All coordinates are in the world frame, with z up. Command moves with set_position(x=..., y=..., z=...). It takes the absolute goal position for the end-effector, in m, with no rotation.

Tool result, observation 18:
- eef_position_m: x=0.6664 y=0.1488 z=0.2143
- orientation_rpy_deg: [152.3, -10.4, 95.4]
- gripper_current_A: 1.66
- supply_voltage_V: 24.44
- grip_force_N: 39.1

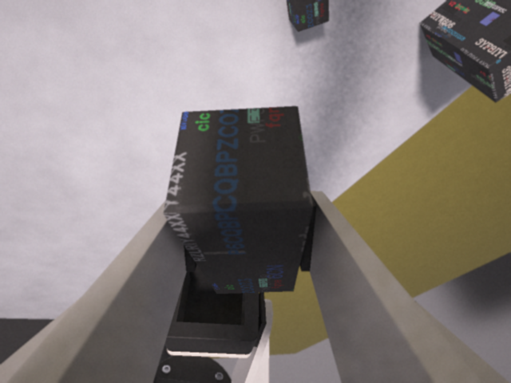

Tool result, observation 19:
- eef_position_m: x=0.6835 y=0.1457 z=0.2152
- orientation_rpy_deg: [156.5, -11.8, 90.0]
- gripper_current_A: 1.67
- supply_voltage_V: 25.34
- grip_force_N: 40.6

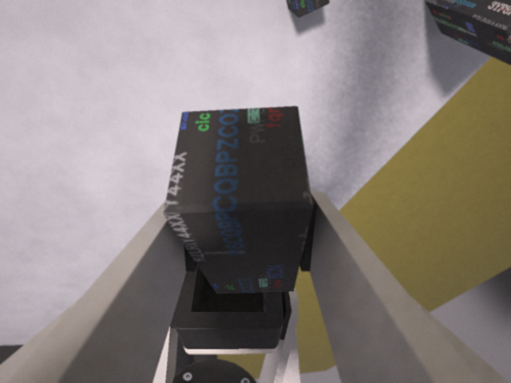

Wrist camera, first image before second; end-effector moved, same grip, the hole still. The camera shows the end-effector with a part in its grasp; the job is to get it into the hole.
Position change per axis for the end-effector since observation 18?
x=0.0171 y=-0.0031 z=0.0009
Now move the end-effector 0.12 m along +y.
set_position(x=0.6835, y=0.2657, z=0.2152)
